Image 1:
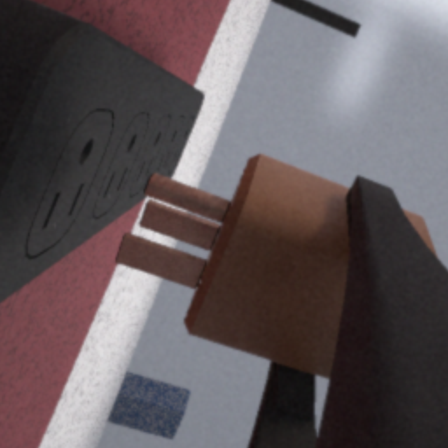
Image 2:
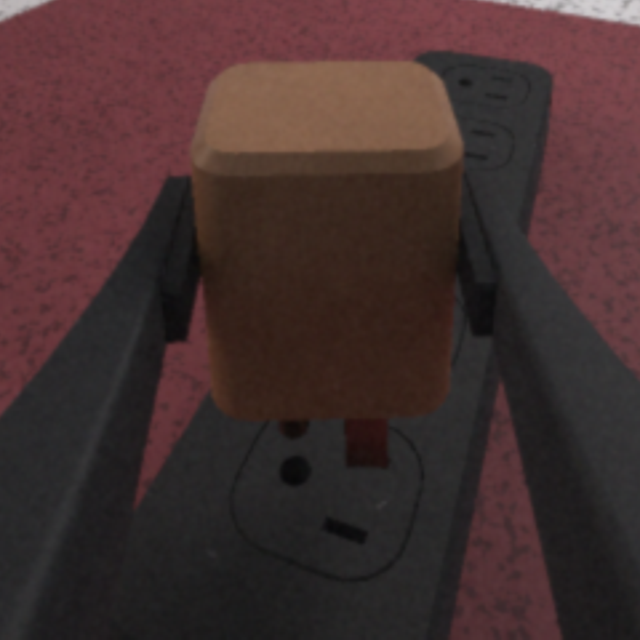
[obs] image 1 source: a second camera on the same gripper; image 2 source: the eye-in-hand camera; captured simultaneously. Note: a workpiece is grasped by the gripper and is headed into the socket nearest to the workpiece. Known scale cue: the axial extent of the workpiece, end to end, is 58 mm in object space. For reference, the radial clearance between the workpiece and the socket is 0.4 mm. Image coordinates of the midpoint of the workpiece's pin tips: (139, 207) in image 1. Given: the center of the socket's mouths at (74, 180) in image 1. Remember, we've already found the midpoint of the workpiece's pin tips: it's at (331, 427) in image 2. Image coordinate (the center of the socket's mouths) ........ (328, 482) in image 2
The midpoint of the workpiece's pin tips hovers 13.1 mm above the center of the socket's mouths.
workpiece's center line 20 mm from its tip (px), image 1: (235, 242)
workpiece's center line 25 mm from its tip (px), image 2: (329, 302)
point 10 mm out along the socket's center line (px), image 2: (327, 438)
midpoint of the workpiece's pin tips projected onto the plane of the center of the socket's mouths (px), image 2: (332, 485)
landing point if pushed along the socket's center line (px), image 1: (72, 184)
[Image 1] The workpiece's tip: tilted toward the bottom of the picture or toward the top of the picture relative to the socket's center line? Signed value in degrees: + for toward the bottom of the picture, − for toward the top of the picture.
0
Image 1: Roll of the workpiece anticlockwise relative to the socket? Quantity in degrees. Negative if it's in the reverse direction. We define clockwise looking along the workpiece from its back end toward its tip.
21
